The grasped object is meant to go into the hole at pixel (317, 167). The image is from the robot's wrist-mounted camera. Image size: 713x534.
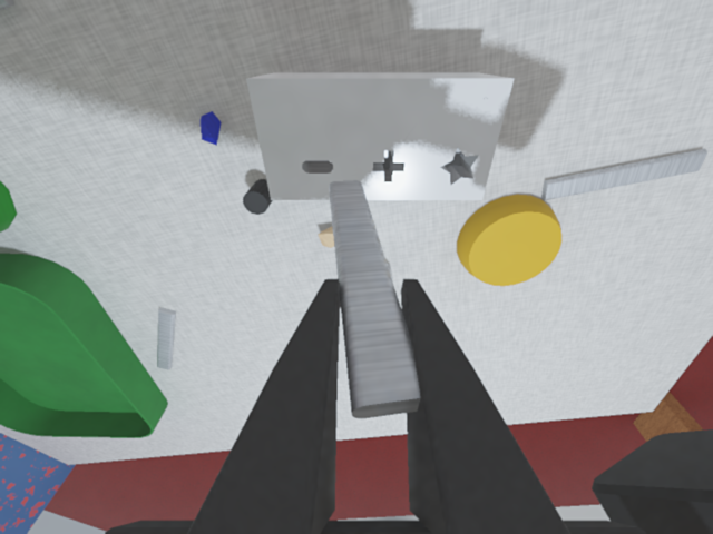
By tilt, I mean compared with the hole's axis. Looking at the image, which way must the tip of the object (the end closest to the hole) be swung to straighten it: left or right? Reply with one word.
right
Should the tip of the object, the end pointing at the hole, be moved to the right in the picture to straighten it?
Yes
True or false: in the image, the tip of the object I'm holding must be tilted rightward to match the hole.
True
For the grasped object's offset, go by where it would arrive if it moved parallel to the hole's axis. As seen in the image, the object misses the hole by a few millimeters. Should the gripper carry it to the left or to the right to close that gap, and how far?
To the left, 14.7 mm
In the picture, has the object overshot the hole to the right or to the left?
It has overshot to the right.
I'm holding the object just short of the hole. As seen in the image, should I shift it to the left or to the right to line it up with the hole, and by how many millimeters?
To the left, 14.7 mm
